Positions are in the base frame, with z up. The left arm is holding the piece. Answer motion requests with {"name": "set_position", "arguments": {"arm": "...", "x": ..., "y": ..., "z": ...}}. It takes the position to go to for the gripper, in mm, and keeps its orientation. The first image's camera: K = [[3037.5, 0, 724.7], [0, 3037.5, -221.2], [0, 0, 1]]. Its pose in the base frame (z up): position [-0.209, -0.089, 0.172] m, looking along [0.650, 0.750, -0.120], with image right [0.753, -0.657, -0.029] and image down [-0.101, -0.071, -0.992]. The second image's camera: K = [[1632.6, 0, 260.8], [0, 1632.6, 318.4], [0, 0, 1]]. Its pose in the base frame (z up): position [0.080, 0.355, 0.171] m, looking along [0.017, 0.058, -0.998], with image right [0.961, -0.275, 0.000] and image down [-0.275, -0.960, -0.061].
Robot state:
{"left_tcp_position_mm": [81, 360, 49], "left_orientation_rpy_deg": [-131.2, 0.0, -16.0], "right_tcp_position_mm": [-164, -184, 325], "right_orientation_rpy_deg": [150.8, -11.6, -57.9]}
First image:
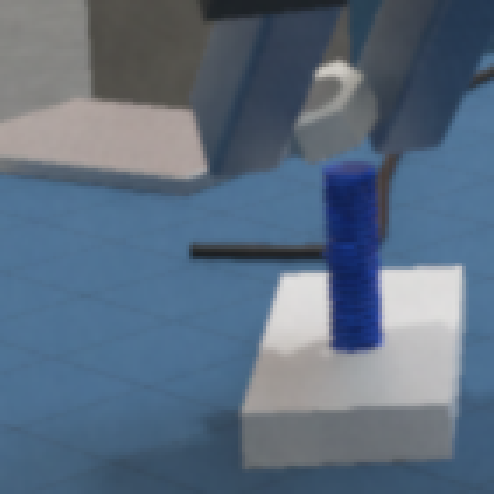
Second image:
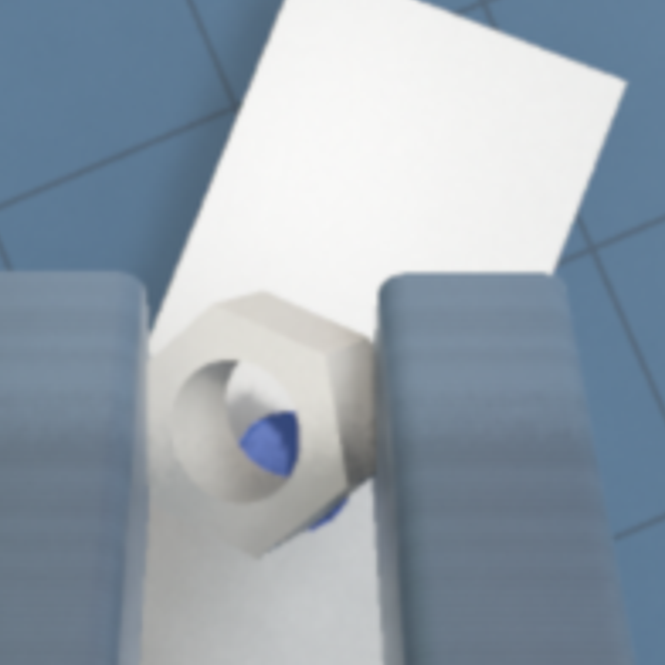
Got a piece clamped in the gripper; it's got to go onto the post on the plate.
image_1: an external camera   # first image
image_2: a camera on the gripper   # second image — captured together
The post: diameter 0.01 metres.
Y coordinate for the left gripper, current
360
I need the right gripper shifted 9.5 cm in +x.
{"name": "set_position", "arguments": {"arm": "right", "x": -69, "y": -184, "z": 325}}
